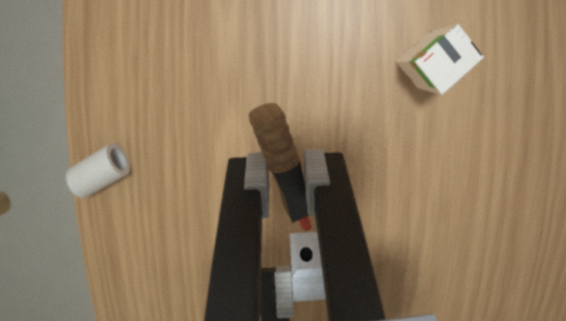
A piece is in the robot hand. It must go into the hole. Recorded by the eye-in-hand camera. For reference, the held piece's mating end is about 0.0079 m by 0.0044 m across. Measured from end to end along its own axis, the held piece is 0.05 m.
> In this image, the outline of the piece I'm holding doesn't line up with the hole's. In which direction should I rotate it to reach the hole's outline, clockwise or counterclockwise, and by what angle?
Clockwise, 15.2°.
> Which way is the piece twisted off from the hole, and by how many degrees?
Counterclockwise, 15.2°
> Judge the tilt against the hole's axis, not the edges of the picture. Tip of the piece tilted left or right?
Right
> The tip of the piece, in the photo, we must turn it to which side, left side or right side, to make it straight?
left
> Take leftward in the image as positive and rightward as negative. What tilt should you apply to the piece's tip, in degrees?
14.5°
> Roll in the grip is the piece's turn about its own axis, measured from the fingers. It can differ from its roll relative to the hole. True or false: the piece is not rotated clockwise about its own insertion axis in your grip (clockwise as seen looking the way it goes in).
True
